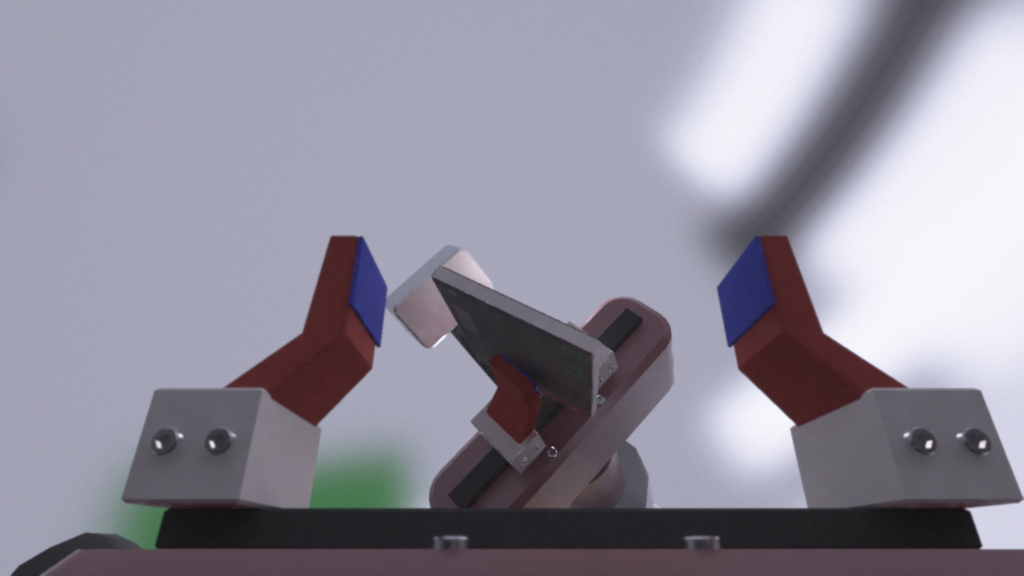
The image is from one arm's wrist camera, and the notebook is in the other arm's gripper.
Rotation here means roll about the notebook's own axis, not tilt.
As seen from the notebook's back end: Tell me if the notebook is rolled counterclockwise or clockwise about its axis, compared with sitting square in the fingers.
Clockwise
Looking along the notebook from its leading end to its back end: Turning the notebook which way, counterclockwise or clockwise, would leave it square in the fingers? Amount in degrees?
Clockwise, 15 degrees
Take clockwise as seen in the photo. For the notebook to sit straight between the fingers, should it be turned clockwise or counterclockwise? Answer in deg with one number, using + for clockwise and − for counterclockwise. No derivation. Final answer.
+15
